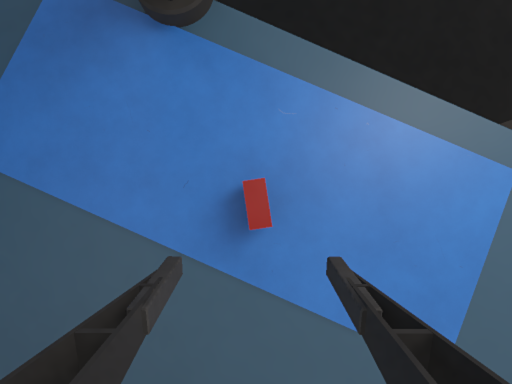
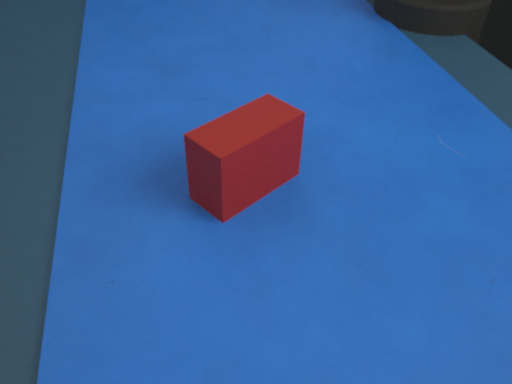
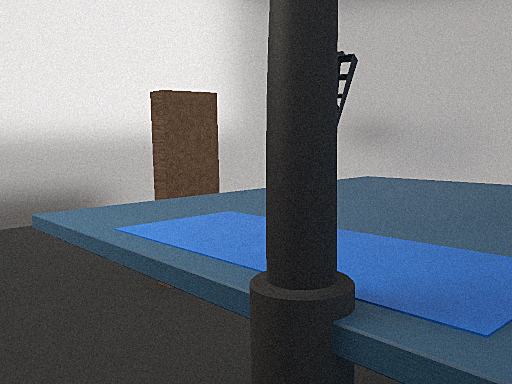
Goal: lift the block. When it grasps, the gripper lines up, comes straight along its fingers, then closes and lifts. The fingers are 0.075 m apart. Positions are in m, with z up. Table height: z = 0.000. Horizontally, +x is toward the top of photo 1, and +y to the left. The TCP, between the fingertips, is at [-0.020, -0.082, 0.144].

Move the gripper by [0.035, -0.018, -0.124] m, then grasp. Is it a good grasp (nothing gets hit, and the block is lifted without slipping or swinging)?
Yes

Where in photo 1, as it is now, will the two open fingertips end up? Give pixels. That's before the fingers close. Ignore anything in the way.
[235, 203] and [307, 203]

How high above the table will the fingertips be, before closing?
0.020 m

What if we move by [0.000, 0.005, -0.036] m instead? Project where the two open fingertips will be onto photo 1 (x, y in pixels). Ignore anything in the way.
[190, 253] and [303, 253]

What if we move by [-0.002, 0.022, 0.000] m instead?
[139, 268] and [283, 269]

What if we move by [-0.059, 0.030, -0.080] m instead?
[172, 316] and [263, 316]

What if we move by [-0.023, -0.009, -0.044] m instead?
[213, 285] and [321, 285]
